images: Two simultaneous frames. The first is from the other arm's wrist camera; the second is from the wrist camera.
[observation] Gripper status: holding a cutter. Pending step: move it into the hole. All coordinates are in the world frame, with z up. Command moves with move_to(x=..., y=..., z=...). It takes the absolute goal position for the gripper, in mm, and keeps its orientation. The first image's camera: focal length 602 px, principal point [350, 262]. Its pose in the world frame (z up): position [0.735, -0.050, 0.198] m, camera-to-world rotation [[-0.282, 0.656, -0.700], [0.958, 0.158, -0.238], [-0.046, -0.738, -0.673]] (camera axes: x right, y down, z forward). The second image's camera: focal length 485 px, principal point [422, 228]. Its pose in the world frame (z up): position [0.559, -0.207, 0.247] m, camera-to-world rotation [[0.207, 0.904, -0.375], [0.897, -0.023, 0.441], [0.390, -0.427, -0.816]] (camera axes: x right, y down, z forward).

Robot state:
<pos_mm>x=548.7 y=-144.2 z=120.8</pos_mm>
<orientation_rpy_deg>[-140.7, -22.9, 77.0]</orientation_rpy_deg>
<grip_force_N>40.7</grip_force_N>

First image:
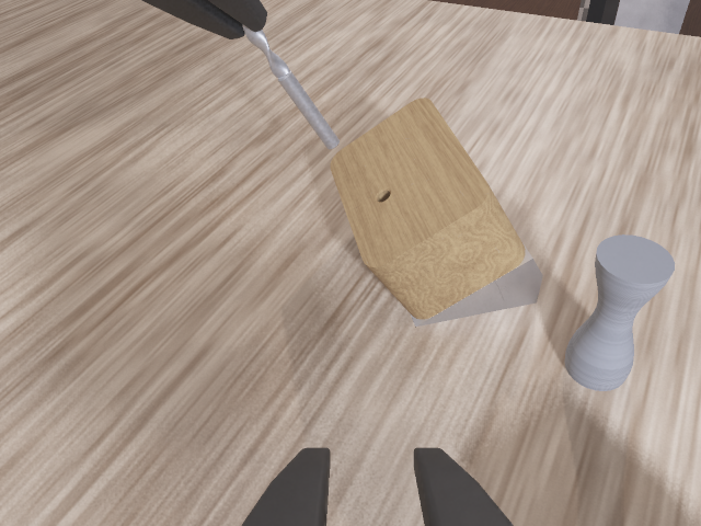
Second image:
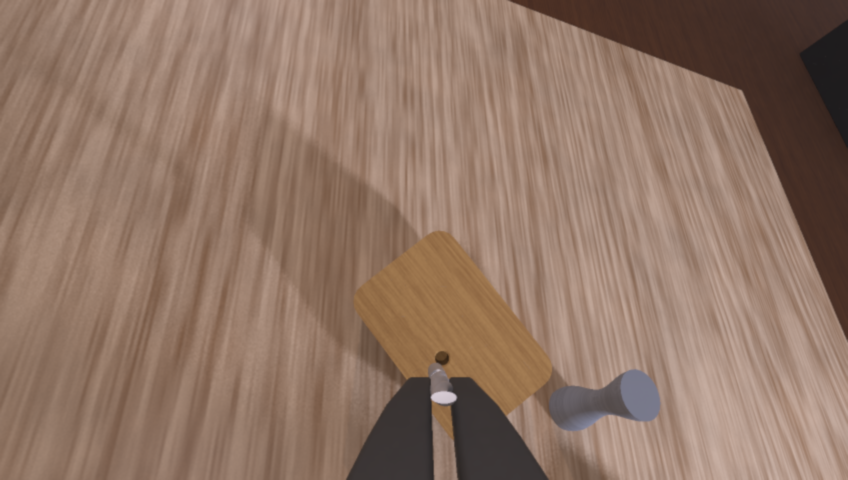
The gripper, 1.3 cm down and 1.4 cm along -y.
move_to(x=548.7, y=-158.2, z=107.8)

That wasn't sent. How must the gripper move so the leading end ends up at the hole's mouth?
move_to(x=541.0, y=-126.4, z=93.7)
